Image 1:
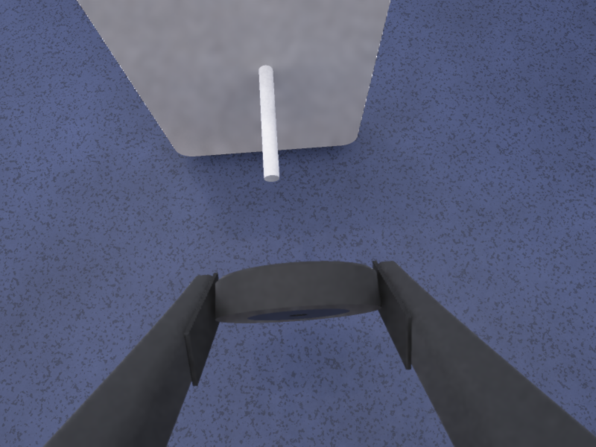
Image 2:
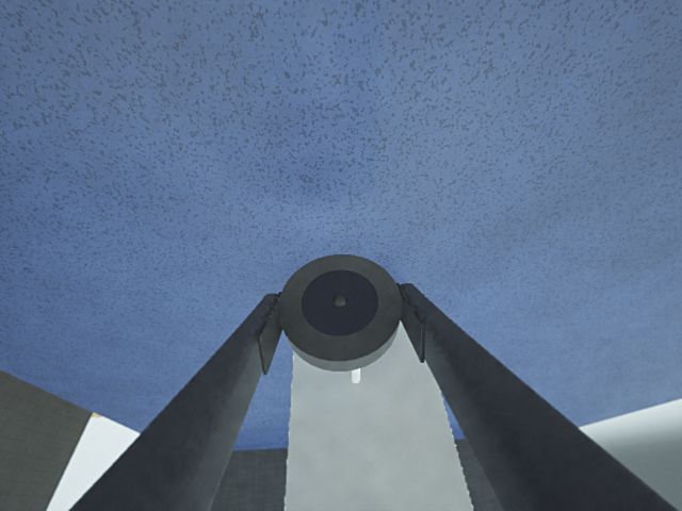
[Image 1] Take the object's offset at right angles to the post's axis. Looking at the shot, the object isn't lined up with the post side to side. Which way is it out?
Right

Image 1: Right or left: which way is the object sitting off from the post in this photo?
right

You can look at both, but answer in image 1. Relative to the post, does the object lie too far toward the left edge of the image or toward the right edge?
It lies too far toward the right edge.

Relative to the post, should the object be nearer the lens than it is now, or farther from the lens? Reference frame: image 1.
Nearer

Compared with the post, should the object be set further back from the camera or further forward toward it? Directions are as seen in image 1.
Further forward

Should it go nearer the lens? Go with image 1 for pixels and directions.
Yes
